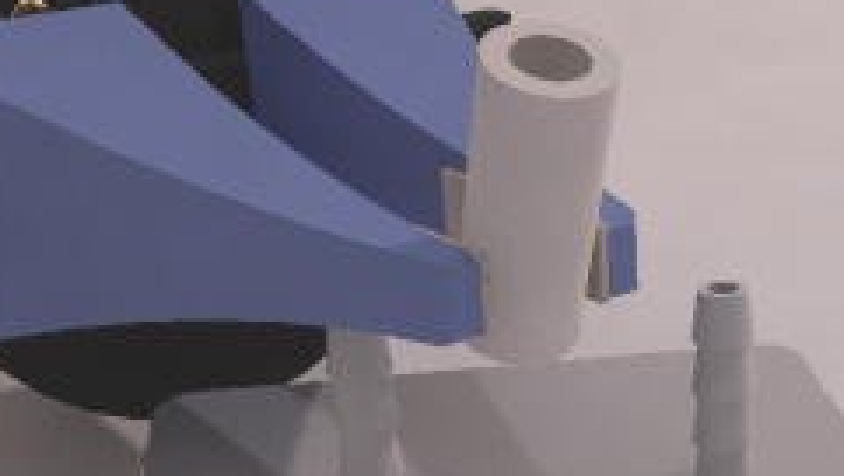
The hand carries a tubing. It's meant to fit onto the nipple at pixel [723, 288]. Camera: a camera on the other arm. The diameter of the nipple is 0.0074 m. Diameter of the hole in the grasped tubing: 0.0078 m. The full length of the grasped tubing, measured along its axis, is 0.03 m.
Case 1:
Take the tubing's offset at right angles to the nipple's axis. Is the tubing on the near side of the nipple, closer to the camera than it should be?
Yes
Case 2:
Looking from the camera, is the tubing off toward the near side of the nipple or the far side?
Near side
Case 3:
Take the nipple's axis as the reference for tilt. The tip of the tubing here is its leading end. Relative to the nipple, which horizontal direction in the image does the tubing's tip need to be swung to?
Right
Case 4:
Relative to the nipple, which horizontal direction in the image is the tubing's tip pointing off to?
Left
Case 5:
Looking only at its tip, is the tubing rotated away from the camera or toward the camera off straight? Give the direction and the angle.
Away from the camera, 17°
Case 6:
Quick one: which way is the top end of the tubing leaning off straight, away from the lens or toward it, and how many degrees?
Toward the lens, 17°
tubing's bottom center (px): (515,326)
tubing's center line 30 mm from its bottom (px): (550,59)
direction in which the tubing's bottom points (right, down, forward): [-0.15, 0.67, 0.73]
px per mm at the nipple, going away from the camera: 3.1
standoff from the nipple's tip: 2 mm
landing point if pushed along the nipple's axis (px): (517,347)
